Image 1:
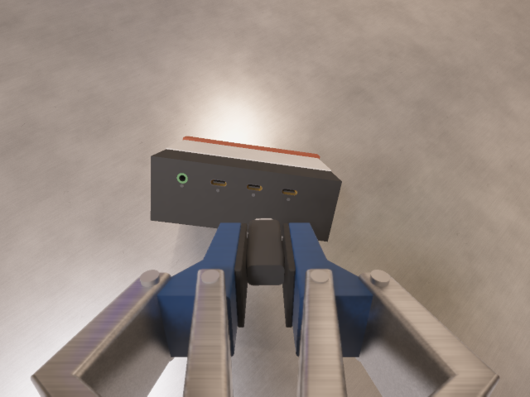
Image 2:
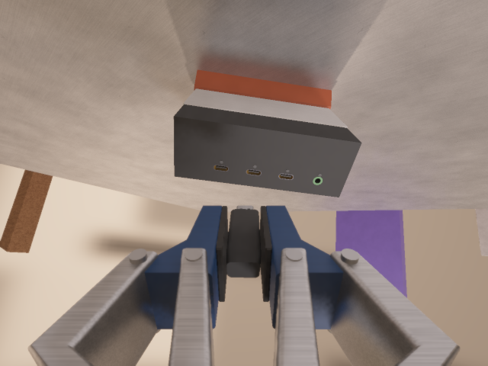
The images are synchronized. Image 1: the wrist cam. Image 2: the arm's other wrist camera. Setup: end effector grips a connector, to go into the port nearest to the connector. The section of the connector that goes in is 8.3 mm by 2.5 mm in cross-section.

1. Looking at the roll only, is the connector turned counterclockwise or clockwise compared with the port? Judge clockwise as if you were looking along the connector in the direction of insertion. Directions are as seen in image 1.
counterclockwise
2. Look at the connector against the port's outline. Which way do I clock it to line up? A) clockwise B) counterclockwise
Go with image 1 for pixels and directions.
A
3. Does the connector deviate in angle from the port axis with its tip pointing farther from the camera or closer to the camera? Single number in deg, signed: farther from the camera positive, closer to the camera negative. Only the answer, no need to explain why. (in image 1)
-3
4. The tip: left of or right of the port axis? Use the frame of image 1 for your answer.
right
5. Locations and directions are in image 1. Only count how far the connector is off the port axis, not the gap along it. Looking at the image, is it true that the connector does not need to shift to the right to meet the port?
Yes
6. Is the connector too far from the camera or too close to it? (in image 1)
Too far from the camera, by 3 mm.
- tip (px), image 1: (263, 220)
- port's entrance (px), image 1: (254, 187)
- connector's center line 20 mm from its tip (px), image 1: (264, 244)
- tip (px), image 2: (245, 207)
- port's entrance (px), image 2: (253, 172)
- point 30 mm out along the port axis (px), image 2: (254, 200)
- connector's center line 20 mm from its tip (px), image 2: (244, 235)
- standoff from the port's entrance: 40 mm
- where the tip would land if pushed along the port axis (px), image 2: (245, 167)
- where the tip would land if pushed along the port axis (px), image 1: (263, 193)
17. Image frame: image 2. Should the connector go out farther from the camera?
Yes
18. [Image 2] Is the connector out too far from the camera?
No
